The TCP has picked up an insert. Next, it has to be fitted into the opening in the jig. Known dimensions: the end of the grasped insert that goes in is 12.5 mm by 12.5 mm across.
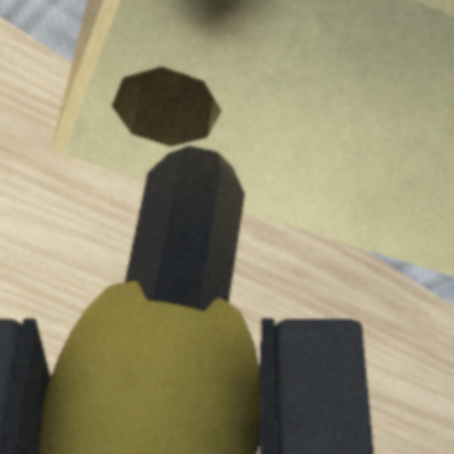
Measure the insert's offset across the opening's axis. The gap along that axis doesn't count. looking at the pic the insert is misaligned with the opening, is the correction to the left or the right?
to the left
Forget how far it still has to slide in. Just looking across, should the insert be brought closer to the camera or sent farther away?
farther away
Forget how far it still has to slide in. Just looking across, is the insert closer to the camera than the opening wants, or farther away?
closer
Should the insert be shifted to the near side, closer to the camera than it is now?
No
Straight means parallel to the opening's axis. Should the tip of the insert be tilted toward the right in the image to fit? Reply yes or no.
no
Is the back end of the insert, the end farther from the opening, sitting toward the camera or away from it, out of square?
Away from it
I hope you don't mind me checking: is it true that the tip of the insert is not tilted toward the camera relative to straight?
No
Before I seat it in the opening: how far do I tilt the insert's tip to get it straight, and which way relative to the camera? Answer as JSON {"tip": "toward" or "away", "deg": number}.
{"tip": "away", "deg": 4}
